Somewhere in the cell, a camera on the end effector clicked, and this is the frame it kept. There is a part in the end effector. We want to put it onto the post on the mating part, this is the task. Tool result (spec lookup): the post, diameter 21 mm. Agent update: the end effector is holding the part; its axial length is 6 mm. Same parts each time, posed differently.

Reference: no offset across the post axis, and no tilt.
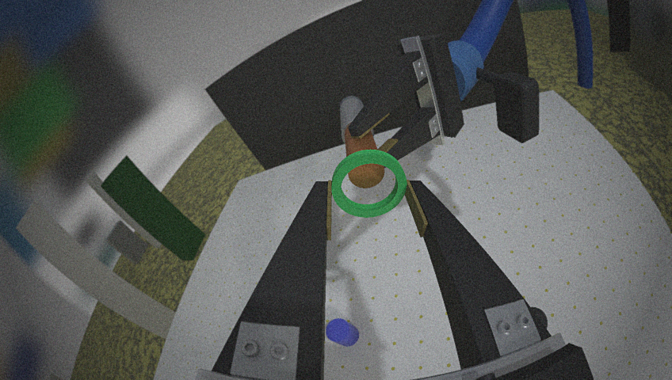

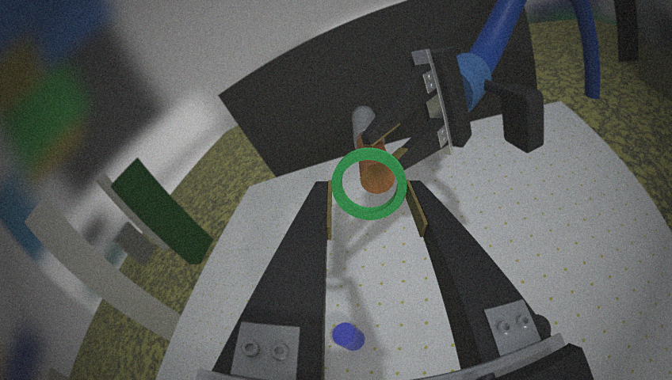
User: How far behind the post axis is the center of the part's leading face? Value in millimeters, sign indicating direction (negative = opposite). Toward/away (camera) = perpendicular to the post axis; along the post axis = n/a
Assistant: -7.3
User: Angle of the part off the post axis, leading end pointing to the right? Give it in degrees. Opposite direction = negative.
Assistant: 7
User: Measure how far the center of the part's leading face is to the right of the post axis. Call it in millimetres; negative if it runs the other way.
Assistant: -5.0
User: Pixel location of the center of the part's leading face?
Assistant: [369, 182]
